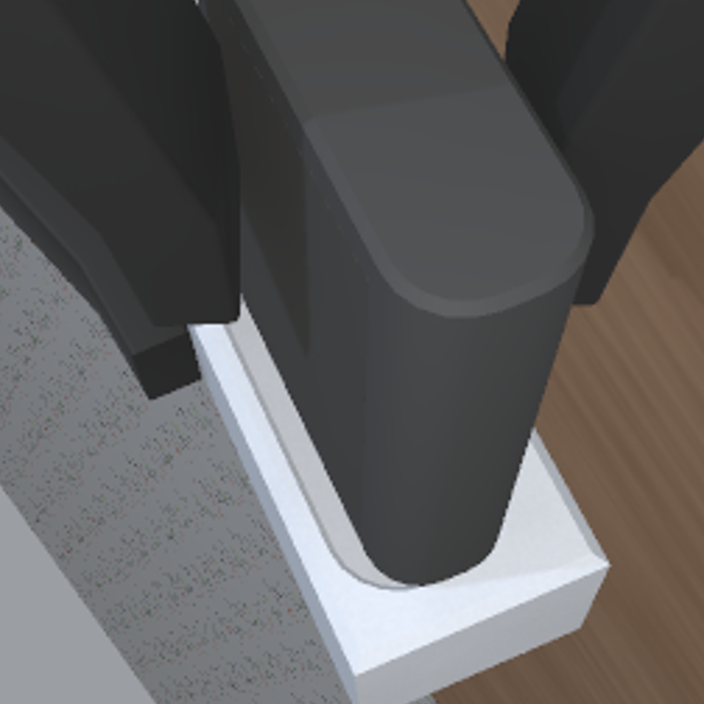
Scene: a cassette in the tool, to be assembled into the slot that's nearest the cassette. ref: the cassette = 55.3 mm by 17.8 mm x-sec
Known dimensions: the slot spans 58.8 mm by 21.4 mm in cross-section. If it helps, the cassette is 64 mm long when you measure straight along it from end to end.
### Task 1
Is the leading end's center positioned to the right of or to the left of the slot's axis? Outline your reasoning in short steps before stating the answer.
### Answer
Leading end at (363, 398), slot at (345, 384)
Gap along the axis ≈ 1.1 mm
Pushed straight in, it lands at (363, 402)
Its miss has a component of 17.1 px to the right
Scale that way ≈ 7.53 px/mm
Offset = 17.1 / 7.53 = 2.3 mm
Answer: right
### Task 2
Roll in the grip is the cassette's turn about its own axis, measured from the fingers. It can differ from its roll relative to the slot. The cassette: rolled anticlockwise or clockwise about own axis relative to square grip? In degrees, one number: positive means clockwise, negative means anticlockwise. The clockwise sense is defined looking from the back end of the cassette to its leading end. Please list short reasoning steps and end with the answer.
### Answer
Across its leading end, its midline runs from (308, 421) to (418, 376)
Square in the fingers, that would run from (303, 400) to (424, 397)
So it's rolled about 23° anticlockwise
Answer: -23
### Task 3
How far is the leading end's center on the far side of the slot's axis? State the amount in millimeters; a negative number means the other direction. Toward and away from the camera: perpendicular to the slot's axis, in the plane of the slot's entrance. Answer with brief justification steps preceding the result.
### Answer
Leading end at (363, 398), slot at (345, 384)
Gap along the axis ≈ 1.1 mm
Pushed straight in, it lands at (363, 402)
Its miss has a component of 19.9 px nearer to the camera
Scale that way ≈ 6.75 px/mm
Offset = 19.9 / 6.75 = 2.9 mm
Answer: -2.9
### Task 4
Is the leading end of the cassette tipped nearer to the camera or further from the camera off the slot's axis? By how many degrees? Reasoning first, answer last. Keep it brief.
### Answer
If it were straight, the cassette would be seen about 27° from end-on
It's seen about 28° from end-on
Its back end leans 28 - 27 = 1° further from the camera, so its leading end points nearer to the camera
Answer: nearer, 1 degree
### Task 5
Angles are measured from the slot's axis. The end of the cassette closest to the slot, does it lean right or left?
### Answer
It leans left.
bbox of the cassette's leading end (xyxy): [246, 236, 490, 578]
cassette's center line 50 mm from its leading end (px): (371, 147)
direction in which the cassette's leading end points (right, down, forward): [0.06, 0.33, 0.94]
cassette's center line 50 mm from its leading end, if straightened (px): (349, 154)
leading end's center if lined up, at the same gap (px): (345, 380)
